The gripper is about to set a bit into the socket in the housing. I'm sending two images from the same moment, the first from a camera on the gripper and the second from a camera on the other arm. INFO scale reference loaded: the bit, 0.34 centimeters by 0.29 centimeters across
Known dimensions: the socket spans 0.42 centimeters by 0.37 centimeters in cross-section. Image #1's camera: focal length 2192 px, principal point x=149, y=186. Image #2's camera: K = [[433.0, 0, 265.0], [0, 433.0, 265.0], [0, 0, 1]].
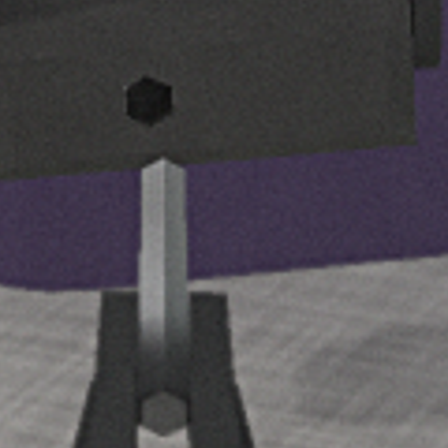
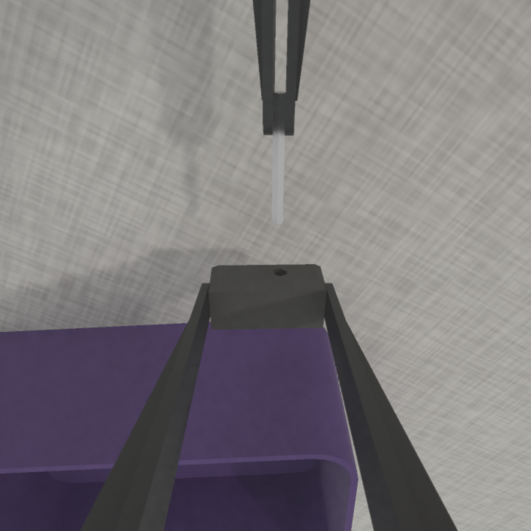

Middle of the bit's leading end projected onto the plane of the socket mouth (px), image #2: x=276, y=272
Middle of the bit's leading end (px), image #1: x=163, y=179
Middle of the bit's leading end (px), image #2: x=277, y=222
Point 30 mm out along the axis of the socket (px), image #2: x=282, y=173
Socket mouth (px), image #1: x=148, y=102
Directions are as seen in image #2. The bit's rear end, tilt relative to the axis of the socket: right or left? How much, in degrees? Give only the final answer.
0°
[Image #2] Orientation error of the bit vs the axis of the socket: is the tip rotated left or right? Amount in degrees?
0°
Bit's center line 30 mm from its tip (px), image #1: x=163, y=383
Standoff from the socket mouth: 16 mm
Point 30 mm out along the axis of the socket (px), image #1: x=145, y=269
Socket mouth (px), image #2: x=280, y=272
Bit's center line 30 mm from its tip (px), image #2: x=279, y=108
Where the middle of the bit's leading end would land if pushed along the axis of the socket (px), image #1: x=163, y=97
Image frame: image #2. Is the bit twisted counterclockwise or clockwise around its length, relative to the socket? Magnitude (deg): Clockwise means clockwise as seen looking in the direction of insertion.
Clockwise, 6°
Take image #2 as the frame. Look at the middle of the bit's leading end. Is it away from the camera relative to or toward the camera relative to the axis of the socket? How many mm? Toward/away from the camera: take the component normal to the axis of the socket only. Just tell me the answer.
0 mm
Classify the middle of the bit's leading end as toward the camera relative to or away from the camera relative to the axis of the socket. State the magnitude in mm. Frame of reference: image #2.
0 mm
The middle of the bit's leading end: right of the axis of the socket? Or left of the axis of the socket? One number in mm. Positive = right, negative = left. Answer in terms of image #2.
-1
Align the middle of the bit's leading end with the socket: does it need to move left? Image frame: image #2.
No
